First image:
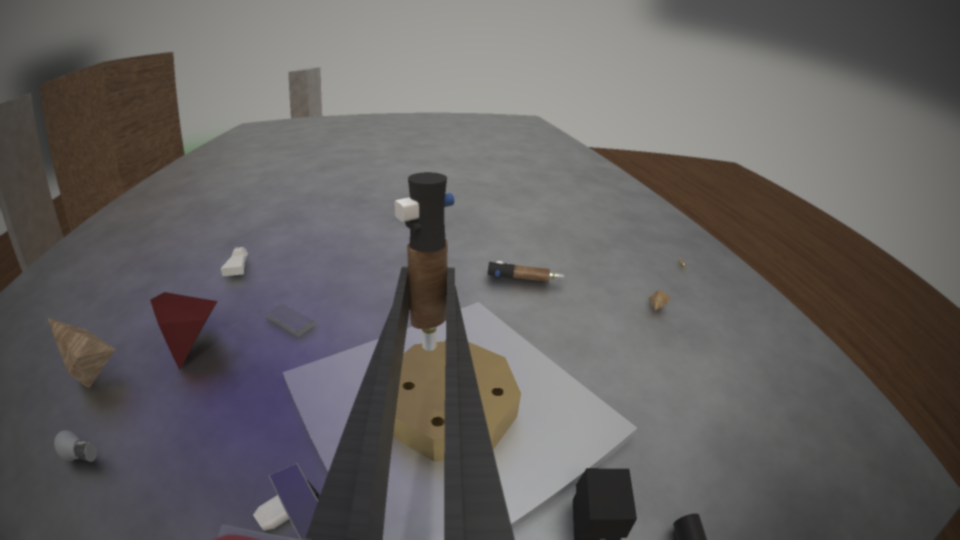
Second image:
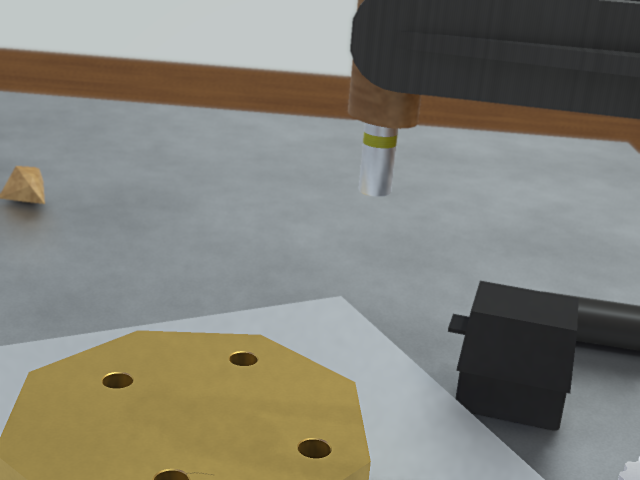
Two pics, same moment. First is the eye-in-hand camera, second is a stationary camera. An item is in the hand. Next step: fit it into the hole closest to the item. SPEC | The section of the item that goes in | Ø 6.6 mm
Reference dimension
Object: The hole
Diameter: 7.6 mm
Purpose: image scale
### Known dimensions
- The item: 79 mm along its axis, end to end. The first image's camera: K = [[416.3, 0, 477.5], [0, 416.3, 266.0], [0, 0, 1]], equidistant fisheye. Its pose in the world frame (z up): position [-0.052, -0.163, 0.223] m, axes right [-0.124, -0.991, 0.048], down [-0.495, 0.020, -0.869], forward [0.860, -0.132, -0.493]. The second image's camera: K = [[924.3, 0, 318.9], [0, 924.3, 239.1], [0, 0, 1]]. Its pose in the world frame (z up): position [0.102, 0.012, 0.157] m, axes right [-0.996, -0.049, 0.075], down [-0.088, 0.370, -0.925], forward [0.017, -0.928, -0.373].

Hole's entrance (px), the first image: (437, 421)
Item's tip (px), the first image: (429, 346)
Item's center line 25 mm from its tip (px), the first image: (428, 301)
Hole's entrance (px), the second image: (314, 447)
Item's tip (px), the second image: (374, 191)
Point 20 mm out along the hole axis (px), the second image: (321, 372)
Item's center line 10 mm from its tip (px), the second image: (379, 143)
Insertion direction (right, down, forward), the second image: [-0.07, 0.92, 0.37]
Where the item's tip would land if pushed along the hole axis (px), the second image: (347, 459)
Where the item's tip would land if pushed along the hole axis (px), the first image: (432, 431)

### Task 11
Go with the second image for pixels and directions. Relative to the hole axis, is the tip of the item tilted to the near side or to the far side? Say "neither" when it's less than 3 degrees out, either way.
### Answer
neither

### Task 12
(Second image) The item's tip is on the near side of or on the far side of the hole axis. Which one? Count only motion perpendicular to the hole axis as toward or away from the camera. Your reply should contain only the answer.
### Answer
Near side

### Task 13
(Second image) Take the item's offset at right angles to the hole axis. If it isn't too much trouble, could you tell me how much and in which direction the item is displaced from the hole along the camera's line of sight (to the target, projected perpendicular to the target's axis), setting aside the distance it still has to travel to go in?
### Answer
3.1 mm toward the camera
